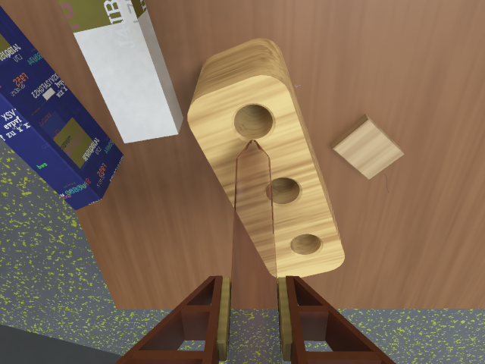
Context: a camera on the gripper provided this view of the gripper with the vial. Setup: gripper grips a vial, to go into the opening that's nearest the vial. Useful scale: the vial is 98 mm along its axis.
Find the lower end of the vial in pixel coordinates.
(253, 142)

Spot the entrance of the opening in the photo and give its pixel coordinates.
(253, 123)

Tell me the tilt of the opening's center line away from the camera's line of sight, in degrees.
28

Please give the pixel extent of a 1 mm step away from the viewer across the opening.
2.3

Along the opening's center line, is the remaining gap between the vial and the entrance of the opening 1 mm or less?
No

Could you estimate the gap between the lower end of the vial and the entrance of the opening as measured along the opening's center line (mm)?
4.4

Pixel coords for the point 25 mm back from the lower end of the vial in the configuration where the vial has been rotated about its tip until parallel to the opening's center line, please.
(252, 180)

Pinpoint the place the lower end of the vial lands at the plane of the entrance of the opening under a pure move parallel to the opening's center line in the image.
(253, 137)

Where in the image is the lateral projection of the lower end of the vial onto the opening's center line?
(253, 129)

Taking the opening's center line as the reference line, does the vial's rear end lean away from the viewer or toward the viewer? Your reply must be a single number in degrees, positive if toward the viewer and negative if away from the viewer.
-7

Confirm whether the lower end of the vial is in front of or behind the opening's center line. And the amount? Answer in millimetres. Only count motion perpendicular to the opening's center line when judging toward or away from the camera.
6.1 mm behind

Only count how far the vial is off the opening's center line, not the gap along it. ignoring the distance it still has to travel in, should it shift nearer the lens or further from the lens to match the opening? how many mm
nearer the lens, 6.1 mm
